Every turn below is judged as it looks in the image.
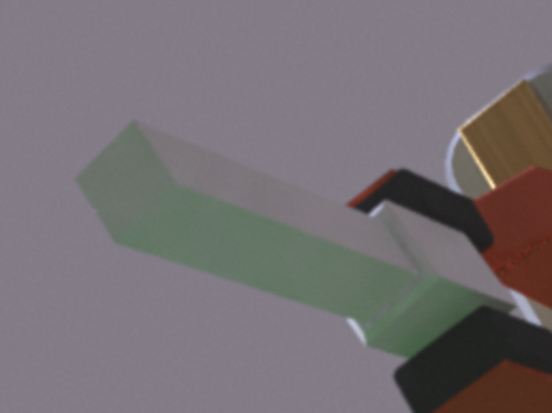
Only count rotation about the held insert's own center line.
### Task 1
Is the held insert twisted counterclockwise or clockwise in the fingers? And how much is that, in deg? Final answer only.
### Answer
counterclockwise, 5.6°

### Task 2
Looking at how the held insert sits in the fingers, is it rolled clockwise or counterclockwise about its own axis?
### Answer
counterclockwise
